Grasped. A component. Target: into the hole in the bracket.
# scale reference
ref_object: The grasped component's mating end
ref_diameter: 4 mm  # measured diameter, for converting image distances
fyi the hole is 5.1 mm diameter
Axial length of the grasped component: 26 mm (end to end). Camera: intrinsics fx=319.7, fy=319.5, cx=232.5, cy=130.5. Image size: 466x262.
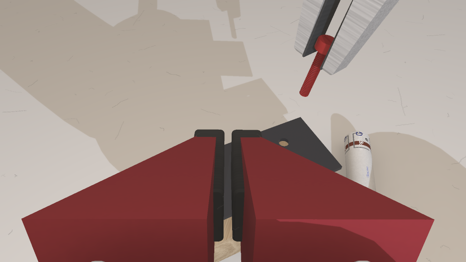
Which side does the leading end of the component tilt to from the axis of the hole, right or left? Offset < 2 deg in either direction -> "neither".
Left
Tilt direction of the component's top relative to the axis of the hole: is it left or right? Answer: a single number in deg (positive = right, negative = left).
11
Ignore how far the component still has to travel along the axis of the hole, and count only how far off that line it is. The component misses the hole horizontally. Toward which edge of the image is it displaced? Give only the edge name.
right
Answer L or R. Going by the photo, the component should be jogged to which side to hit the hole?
L
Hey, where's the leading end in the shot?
(303, 93)
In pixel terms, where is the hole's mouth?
(283, 142)
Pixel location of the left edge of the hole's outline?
(278, 141)
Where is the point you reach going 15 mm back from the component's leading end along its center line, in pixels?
(317, 64)
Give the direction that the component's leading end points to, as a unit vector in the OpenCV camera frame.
[-0.18, 0.66, 0.73]
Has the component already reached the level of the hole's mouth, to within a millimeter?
No
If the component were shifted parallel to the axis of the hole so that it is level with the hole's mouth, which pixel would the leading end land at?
(293, 144)
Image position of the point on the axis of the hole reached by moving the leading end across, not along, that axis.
(291, 91)
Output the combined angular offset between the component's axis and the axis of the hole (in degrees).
12
